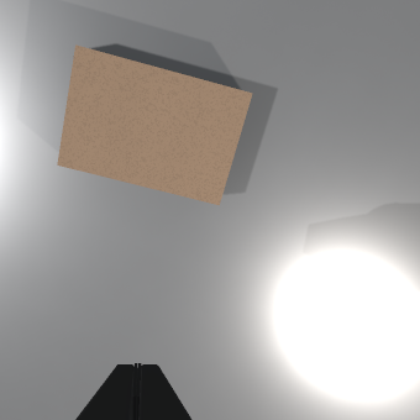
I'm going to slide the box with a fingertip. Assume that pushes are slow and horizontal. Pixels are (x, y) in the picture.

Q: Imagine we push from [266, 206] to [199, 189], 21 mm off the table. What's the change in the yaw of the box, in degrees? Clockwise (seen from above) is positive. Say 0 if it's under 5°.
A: 9
